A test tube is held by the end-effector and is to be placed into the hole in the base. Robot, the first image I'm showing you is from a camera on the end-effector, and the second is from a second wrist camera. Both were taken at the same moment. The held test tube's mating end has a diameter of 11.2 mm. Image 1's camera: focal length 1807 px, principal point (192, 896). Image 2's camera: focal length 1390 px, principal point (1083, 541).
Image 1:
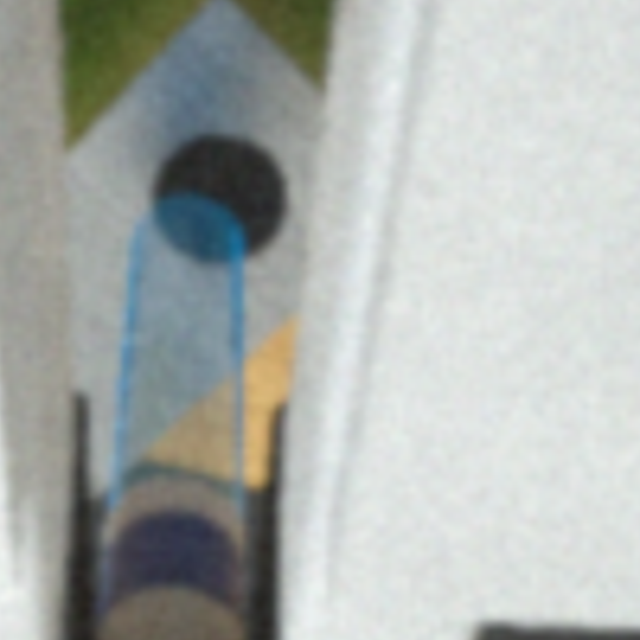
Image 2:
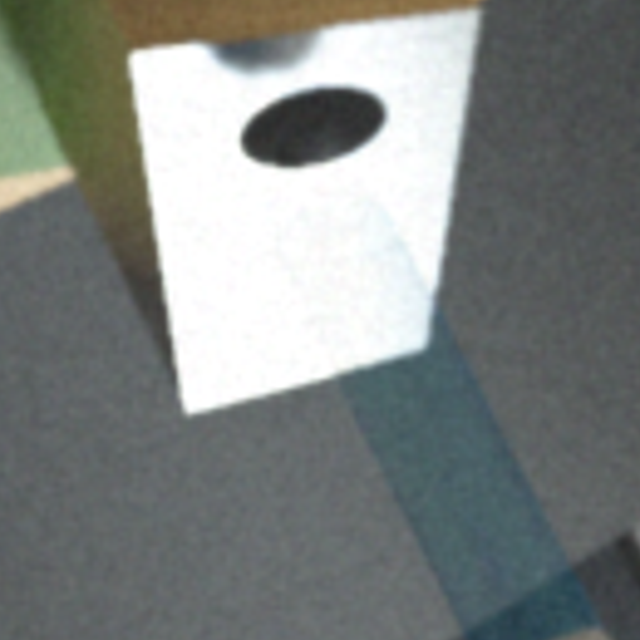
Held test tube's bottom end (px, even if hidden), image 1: (187, 244)
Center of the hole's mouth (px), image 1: (219, 201)
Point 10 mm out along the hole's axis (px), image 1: (219, 248)
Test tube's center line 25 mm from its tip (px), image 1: (181, 378)
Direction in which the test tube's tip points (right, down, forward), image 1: [0.02, -0.74, 0.68]
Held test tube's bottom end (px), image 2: (329, 225)
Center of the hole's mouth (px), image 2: (314, 128)
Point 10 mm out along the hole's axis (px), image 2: (358, 213)
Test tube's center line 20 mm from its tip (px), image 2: (417, 399)
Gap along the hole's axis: 9.4 mm
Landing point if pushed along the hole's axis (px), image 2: (288, 145)
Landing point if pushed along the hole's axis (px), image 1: (189, 200)
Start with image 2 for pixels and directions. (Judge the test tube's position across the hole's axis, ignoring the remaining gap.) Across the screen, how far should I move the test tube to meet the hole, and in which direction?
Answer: 2.9 mm to the right
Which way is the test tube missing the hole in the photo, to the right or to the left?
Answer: It's missing it to the left.
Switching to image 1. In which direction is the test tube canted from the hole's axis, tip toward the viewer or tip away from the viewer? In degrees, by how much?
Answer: 0.0°
